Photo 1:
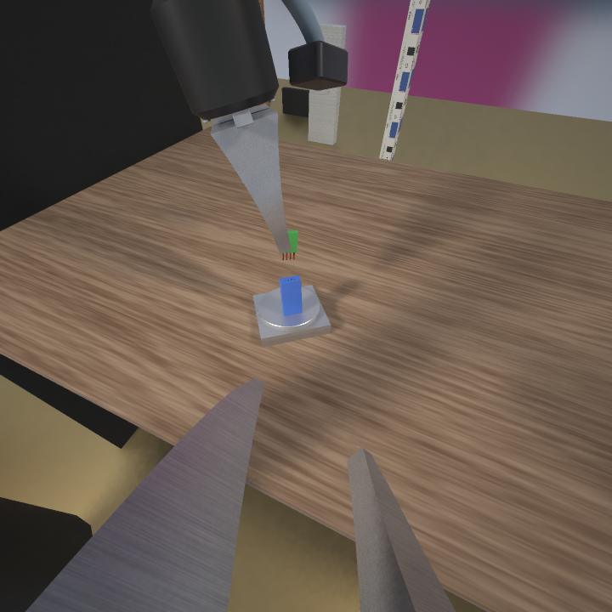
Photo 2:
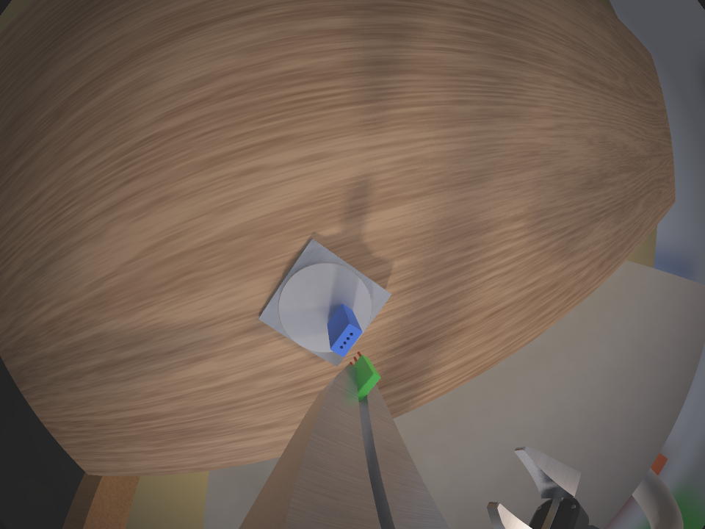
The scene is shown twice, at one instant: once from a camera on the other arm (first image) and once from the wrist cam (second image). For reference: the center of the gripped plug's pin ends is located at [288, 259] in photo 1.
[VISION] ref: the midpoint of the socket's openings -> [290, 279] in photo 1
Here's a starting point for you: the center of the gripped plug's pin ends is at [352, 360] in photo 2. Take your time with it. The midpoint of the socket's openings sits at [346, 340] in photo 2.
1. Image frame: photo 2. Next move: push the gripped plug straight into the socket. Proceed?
No. Tilt the gripped plug's rear end 5° to the left, pivoting on its tip. Move the gripped plug 1 mm toward the viewer. Then slide it straight in.
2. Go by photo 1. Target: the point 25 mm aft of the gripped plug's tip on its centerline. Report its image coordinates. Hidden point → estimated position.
[289, 236]
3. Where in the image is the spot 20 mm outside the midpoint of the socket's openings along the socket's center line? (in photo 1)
[288, 262]
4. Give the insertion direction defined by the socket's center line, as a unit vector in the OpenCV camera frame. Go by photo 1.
[0.02, 0.77, 0.64]
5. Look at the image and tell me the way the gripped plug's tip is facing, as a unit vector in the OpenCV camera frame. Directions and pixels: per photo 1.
[-0.07, 0.76, 0.65]
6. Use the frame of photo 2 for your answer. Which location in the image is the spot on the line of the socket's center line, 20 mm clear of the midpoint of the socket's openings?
[350, 355]
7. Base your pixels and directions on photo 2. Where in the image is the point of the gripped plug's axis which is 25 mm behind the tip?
[364, 383]
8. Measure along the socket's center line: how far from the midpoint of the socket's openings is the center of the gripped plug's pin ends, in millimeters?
24 mm
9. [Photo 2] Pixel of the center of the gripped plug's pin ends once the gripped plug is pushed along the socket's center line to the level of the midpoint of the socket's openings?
[347, 342]
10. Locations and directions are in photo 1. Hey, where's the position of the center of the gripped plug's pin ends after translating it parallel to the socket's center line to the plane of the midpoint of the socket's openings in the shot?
[289, 280]
